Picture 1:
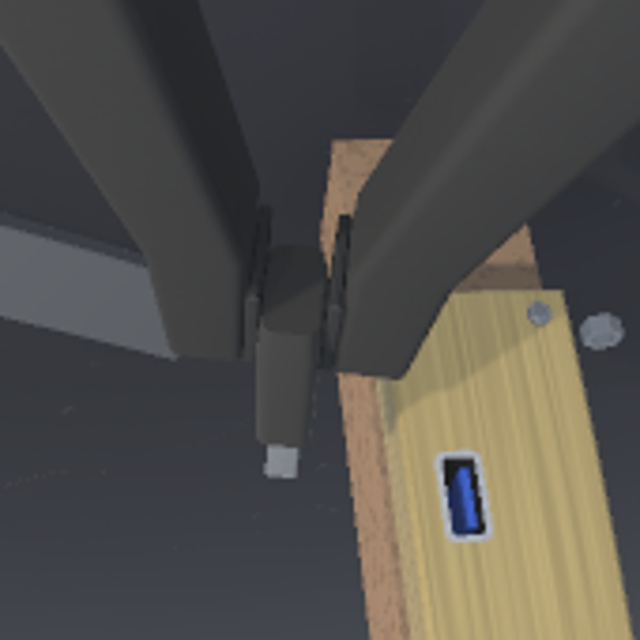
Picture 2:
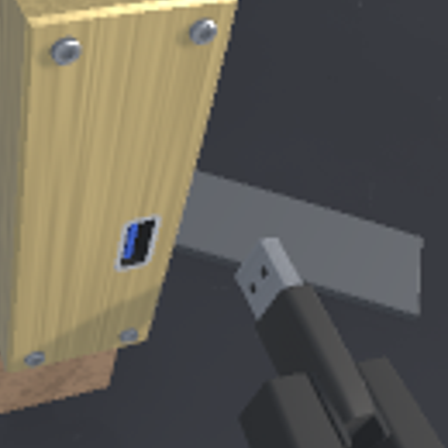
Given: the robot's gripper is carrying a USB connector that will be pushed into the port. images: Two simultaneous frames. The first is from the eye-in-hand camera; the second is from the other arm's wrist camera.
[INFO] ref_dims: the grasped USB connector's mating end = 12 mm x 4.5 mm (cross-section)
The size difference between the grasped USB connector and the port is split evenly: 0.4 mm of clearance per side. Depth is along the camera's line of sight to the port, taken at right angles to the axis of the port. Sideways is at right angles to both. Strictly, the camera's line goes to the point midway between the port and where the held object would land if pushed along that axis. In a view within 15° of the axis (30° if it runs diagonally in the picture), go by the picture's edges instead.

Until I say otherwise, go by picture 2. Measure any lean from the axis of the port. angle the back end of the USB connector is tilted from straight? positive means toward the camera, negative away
-2°

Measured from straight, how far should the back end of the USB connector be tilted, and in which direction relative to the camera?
2°, toward the camera

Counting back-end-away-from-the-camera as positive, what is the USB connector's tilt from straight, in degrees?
2 degrees

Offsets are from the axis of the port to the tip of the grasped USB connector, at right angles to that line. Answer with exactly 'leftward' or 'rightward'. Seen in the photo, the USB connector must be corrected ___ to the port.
leftward

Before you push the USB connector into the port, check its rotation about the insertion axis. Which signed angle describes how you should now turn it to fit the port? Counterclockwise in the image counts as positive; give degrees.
+11°

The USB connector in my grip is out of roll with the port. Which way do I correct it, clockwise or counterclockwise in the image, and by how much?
Counterclockwise, by 11°.

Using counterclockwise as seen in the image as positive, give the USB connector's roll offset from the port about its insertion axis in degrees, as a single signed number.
-11

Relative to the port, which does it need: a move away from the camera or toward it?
toward

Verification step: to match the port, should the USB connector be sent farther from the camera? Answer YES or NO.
NO
